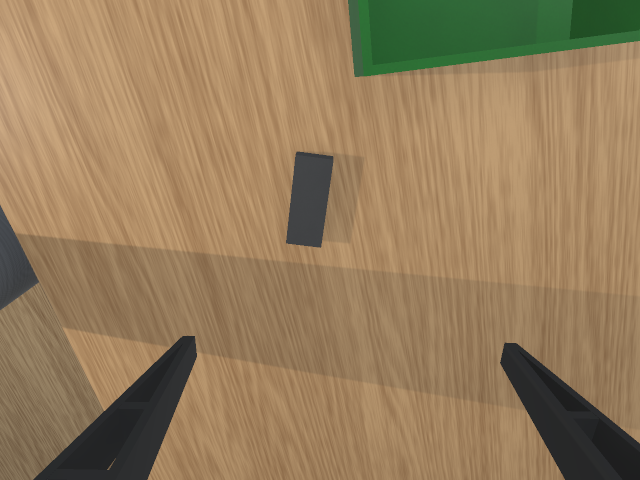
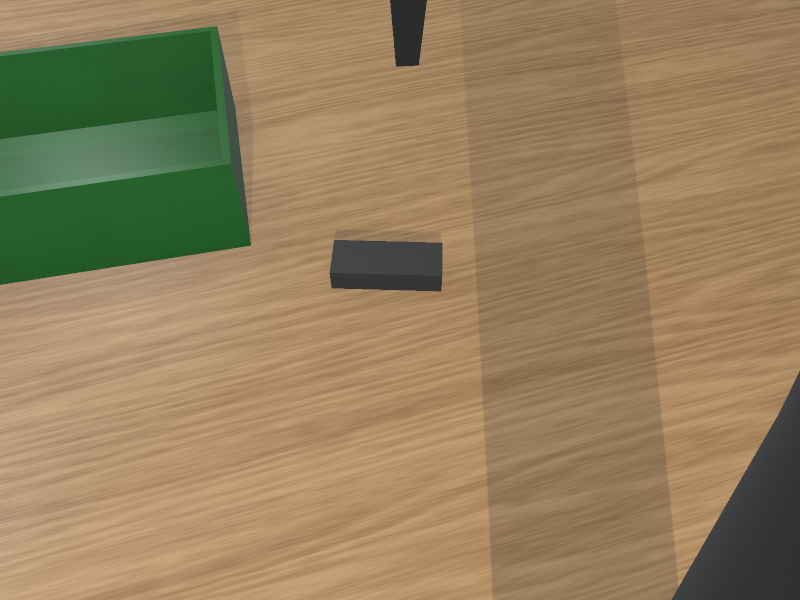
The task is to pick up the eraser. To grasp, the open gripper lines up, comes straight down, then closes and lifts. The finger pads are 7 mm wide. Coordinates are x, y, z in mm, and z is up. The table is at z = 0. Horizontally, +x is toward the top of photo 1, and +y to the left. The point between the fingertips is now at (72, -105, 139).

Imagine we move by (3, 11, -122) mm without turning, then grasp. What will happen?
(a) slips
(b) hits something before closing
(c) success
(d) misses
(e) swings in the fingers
d

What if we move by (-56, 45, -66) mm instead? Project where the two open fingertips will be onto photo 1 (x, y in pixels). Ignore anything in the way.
(155, 360) and (339, 364)

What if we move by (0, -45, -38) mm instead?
(341, 286) and (579, 291)

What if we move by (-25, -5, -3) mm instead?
(223, 405) and (502, 411)

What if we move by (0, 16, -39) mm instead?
(182, 285) and (419, 290)
